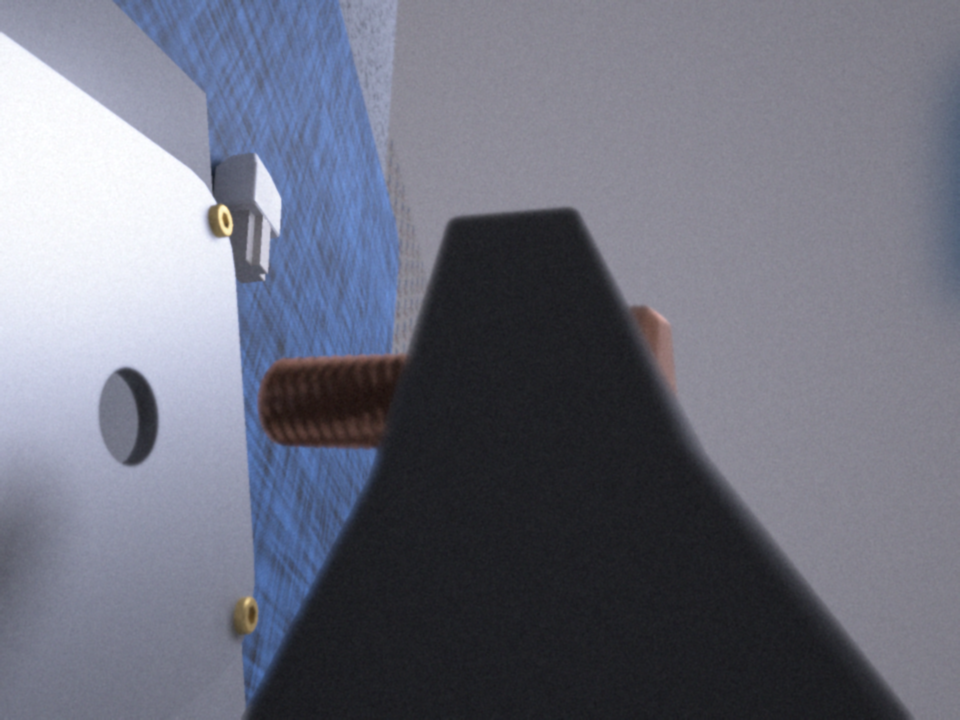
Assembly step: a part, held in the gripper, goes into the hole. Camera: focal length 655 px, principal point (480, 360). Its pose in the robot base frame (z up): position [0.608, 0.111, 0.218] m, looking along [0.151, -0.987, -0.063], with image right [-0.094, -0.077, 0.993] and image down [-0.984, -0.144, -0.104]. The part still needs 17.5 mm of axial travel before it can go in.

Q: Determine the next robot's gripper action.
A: Tilt the part's back end 4° up in the image and 19° away from the camera, pivoting on its tip. Shift the part 0.7 mm towards the camera. Then guide it straight in.
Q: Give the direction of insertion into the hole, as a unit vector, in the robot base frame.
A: [0.00, 0.00, -1.00]
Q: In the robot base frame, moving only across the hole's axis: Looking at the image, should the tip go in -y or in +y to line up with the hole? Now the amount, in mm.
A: +y, 0.7 mm
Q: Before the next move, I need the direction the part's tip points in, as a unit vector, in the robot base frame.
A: [0.12, -0.31, -0.94]
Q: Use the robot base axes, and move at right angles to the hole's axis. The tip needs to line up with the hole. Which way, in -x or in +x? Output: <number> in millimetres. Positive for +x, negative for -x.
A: 0.1
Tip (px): (285, 402)
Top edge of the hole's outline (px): (126, 367)
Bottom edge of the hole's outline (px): (134, 466)
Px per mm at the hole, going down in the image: 9.0
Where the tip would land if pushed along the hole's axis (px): (134, 417)
